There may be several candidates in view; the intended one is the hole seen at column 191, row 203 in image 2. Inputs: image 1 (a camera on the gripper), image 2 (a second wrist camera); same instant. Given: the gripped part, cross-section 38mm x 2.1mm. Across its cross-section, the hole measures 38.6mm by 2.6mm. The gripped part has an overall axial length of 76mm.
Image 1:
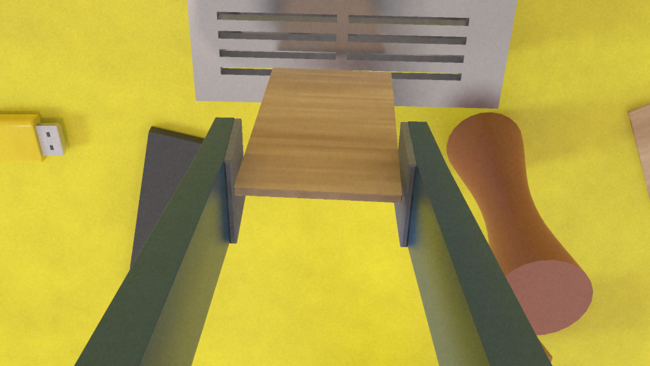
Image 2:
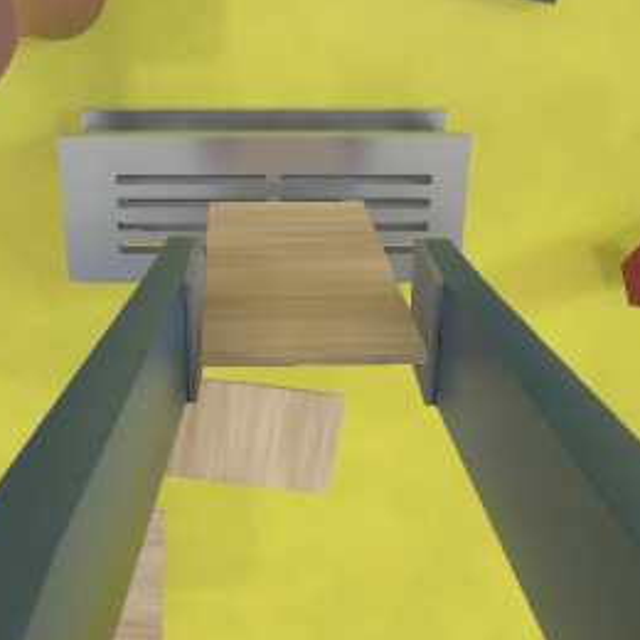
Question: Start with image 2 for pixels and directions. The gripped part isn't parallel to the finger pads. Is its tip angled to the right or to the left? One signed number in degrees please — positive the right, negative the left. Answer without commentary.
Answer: -3
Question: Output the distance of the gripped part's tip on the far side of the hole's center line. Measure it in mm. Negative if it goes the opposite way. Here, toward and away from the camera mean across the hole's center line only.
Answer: -4
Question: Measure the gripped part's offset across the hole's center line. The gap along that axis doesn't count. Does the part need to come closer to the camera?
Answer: No.
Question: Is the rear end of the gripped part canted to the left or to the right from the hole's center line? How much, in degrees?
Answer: Right, 2°
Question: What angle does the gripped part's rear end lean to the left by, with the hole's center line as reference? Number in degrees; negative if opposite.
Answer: -2
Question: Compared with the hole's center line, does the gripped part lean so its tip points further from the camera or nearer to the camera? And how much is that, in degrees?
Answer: Nearer, 2°
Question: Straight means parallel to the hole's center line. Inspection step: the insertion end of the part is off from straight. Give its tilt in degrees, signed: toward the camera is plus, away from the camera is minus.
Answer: 2°
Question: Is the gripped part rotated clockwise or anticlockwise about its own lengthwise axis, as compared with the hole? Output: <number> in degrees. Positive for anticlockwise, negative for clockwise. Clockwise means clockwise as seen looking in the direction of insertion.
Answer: 0
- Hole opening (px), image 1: (405,57)
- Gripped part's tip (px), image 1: (331,72)
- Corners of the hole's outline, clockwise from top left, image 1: (347,52), (464,55), (463,62), (346,60)
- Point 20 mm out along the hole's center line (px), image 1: (410,82)
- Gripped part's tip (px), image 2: (285,205)
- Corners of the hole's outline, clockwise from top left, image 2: (116,198), (266,198), (265,208), (117,207)
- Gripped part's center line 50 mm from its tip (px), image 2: (302,293)
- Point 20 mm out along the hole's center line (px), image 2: (185,229)
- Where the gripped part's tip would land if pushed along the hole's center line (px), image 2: (284,194)
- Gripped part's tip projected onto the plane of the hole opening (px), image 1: (332,62)
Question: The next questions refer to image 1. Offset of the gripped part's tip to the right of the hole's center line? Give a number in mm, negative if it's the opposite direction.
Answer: -24
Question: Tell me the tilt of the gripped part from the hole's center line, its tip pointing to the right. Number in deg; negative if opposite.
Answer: 2
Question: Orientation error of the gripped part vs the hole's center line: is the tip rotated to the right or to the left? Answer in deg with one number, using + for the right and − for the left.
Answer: 2
